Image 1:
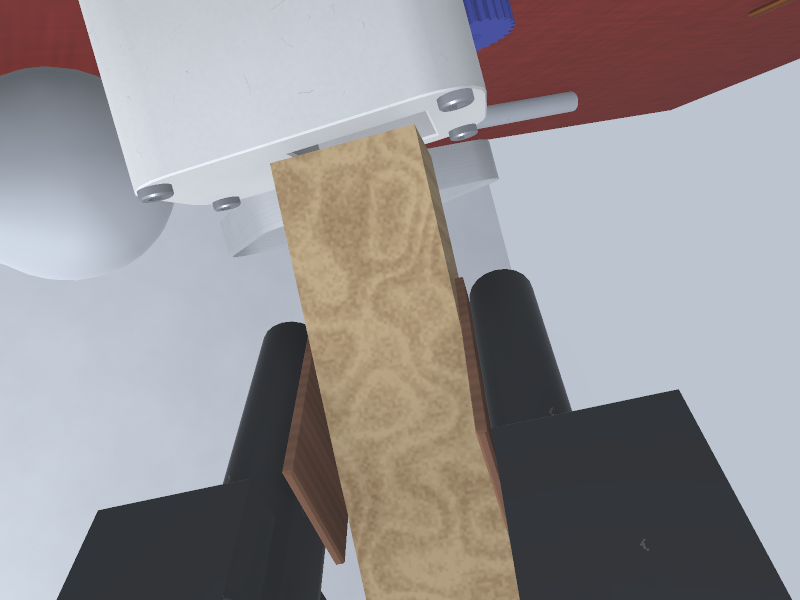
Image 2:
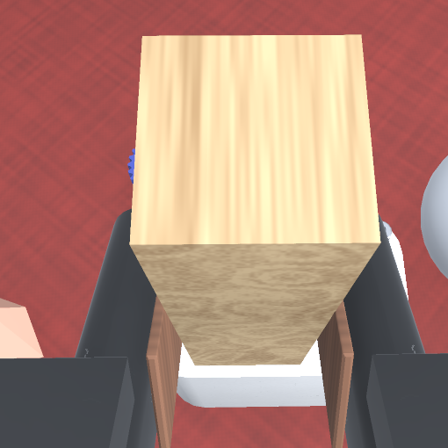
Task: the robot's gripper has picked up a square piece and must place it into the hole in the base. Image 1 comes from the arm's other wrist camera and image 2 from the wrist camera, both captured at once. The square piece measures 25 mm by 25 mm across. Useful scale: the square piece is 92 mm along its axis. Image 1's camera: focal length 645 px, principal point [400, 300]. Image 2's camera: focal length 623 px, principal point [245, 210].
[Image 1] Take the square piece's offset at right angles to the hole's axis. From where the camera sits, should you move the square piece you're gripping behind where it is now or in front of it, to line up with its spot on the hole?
Behind
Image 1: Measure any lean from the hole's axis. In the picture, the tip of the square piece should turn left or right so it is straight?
left
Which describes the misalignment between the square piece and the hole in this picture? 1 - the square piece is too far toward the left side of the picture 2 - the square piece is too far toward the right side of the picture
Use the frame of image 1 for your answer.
1
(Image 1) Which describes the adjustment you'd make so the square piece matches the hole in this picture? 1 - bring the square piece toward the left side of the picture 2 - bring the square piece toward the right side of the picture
2
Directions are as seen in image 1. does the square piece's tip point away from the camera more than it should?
yes
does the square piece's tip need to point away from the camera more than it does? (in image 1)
no
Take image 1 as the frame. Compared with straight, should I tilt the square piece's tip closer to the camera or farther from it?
Closer to the camera.
